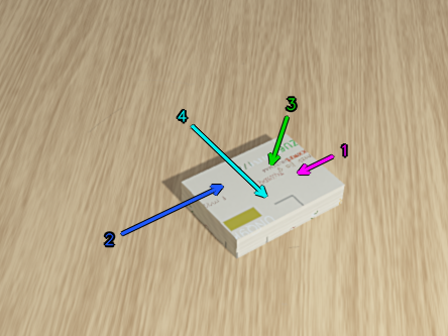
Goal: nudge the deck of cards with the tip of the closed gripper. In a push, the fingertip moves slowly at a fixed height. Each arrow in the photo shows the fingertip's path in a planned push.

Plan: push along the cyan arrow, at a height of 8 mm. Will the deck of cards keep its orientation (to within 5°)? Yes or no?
Yes
